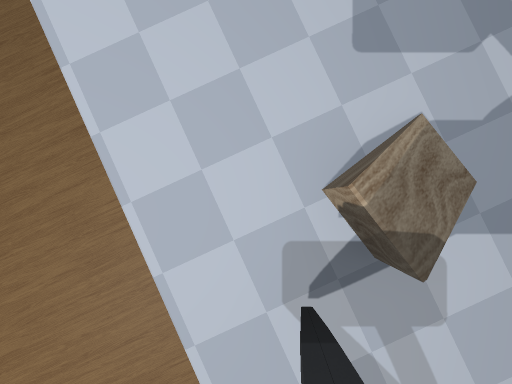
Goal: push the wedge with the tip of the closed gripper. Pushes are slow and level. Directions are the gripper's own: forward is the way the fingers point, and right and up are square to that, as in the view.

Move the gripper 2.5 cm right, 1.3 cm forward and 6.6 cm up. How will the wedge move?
It slides, and turns clockwise by about 20° (seen from above).

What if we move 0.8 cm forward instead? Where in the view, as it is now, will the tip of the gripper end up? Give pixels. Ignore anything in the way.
(303, 300)

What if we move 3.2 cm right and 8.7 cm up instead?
(379, 144)

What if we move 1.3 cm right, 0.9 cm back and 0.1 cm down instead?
(335, 324)
